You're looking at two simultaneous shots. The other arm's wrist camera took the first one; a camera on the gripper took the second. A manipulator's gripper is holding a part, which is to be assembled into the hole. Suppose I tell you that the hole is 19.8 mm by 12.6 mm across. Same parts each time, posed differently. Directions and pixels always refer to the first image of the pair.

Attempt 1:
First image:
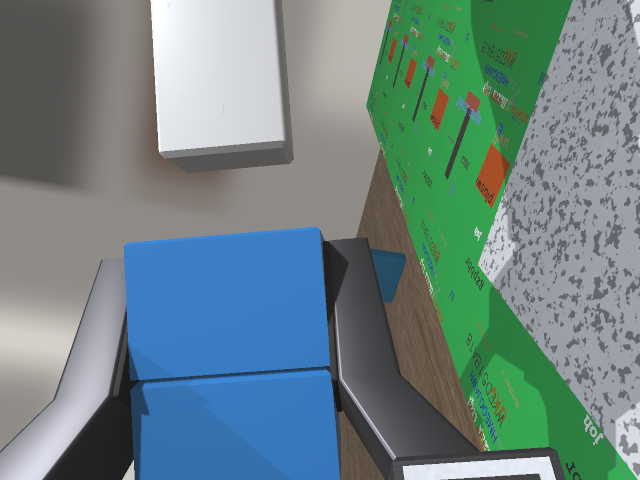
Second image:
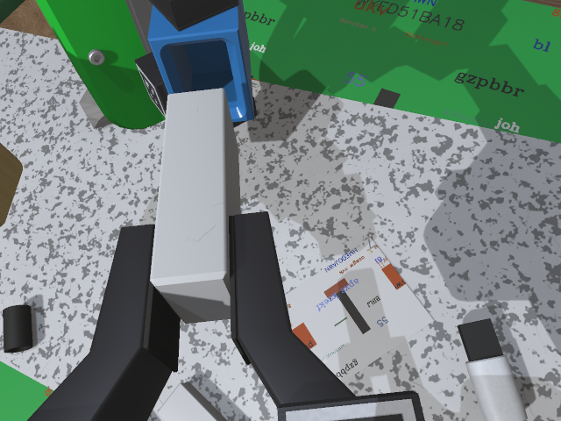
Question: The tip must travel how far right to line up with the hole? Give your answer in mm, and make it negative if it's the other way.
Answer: 0.0

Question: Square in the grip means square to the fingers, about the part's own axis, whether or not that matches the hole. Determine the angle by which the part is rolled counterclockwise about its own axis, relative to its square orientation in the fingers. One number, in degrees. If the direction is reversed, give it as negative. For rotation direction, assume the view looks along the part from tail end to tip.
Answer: 0.0

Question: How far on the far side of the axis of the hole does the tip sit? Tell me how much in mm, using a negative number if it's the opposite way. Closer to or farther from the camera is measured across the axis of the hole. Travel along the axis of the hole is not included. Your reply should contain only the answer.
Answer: 0.0

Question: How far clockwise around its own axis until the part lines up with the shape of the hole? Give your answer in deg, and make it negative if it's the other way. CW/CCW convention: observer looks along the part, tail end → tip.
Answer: 0.0

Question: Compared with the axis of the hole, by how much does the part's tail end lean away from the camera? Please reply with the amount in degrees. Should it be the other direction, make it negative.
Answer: 0.0
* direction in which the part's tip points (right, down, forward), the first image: [0.08, 0.99, -0.08]
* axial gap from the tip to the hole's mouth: 12.4 mm

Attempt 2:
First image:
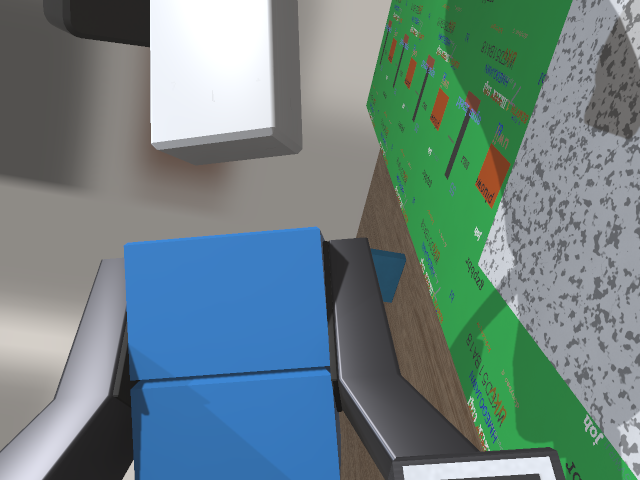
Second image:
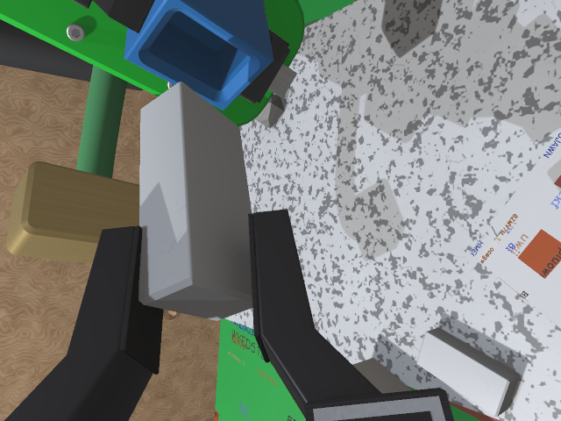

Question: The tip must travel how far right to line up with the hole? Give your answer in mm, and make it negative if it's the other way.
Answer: 0.1

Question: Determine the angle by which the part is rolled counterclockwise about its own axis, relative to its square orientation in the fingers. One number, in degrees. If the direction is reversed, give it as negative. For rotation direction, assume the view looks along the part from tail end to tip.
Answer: 29.4

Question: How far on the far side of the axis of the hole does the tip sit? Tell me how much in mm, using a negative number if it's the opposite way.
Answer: -5.4

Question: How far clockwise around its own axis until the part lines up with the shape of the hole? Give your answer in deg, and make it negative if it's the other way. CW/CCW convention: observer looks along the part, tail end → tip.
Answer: -13.8
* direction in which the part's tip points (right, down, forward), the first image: [0.04, 1.00, -0.08]
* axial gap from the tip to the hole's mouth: 12.4 mm

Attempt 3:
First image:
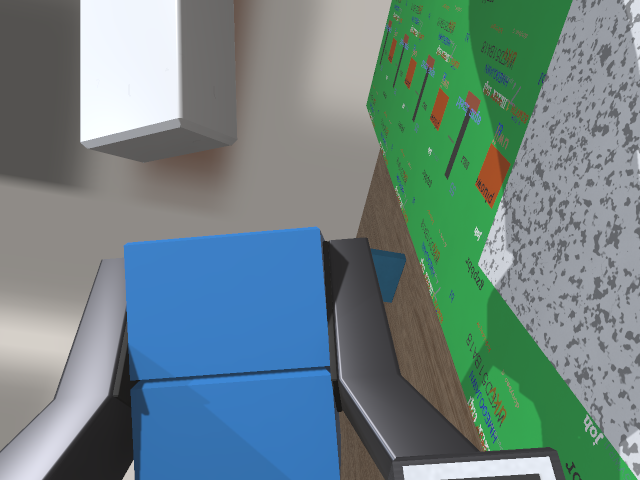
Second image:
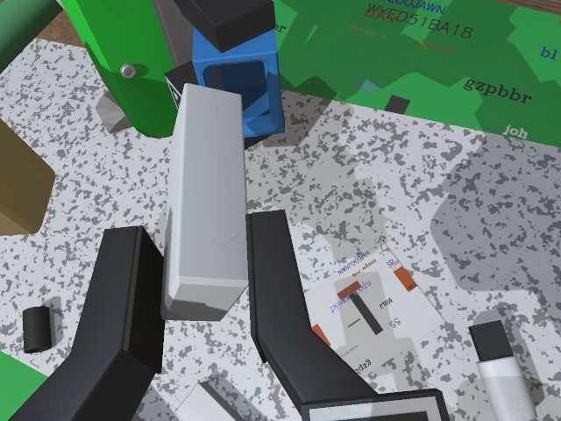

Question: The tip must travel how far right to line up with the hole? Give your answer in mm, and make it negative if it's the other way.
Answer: 10.2

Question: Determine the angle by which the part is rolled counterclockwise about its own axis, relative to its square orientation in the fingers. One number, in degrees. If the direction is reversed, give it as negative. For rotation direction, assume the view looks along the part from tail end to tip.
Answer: -24.7

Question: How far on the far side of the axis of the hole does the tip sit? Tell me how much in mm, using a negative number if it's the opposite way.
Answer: -5.2

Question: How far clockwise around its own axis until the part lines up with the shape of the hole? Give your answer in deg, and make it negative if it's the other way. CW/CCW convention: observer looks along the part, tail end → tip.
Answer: -24.7

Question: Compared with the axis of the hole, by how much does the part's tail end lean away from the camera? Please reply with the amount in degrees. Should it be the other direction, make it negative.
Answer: -0.7
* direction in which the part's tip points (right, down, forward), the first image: [0.04, 1.00, -0.08]
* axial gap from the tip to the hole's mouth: 13.3 mm
